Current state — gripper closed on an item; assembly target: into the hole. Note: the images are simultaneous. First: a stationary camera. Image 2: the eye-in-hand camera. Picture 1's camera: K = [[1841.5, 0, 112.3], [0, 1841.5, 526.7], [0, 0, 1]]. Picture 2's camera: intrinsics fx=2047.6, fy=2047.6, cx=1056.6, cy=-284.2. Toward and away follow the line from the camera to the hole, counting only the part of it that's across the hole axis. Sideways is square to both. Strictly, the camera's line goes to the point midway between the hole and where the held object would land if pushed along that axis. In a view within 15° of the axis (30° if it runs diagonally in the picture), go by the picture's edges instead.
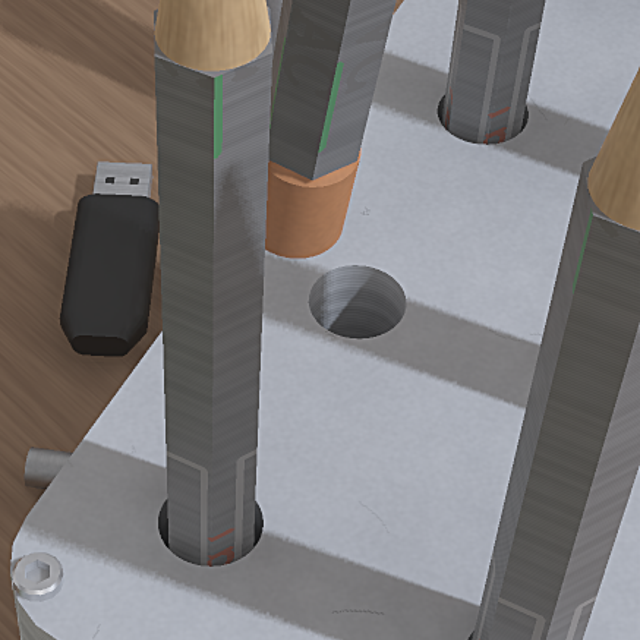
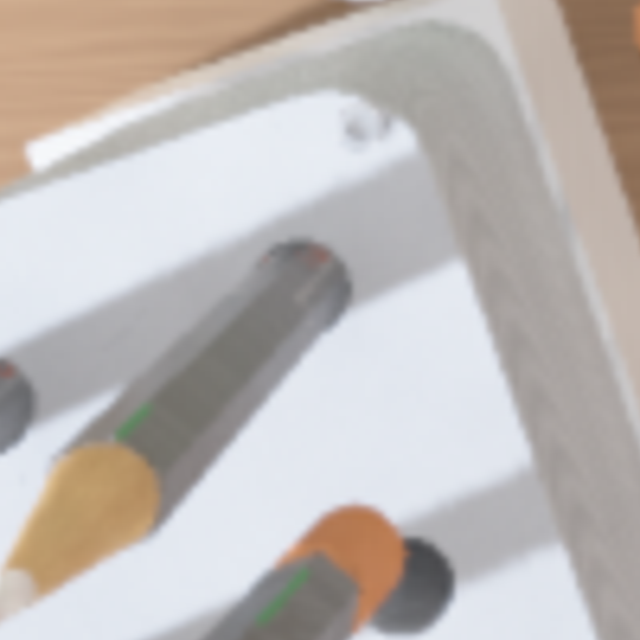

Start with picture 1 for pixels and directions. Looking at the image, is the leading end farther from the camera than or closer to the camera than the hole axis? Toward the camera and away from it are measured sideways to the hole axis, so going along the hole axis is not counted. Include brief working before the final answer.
Picture 1: leading end at x=292, y=224, hole at x=357, y=301
Picture 2: leading end at x=357, y=551, hole at x=403, y=587
Let g be the gap along the axis, d the offset away from picture 1's camera, and s the offset to the right in picture 1
s ≈ -7.8 mm
In picture 1 it looks 7.4 mm out along the axis: 0.66 g + 0.75 d + 0.02 s = 7.4
In picture 2 it looks -5.9 mm across the axis (right is positive): 0.92 d - 0.38 s = -5.9
Solving: g = 22.4 mm, d = -9.6 mm
Final answer: Closer

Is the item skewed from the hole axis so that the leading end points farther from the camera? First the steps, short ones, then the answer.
Leading end at x=292, y=224
20 mm back along its center line: x=319, y=93
If it were straight, that would be at x=300, y=78
The difference has a component of 11.9 px closer to the camera
At about 7.19 px/mm, that's 11.9 / 7.19 = 1.7 mm
Its tail end leans asin(1.7 / 20) = 5° that way, so its leading end points farther from the camera
Final answer: Yes

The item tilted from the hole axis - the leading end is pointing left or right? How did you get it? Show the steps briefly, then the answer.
Leading end at x=292, y=224
20 mm back along its center line: x=319, y=93
If it were straight, that would be at x=300, y=78
The difference has a component of 20.1 px right
At about 10.45 px/mm, that's 20.1 / 10.45 = 1.9 mm
Its tail end leans asin(1.9 / 20) = 5° that way, so its leading end points left
Final answer: Left

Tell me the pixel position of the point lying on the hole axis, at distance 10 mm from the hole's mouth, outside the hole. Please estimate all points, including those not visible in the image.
x=363, y=242

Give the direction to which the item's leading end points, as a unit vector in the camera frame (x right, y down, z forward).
[-0.04, 0.49, 0.87]

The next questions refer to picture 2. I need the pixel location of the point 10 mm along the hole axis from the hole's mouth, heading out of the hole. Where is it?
x=386, y=623

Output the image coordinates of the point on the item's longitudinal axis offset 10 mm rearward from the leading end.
x=322, y=590

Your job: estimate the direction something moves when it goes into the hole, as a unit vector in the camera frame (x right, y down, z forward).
[-0.13, 0.03, 0.99]

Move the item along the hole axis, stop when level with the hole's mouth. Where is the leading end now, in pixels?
x=398, y=477

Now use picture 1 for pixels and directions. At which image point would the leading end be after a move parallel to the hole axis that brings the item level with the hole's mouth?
x=284, y=360

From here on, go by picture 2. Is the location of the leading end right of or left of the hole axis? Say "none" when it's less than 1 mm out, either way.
Left

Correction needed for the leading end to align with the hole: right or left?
Right

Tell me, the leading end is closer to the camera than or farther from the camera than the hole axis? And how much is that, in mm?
10.8 mm closer

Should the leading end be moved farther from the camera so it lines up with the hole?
Yes
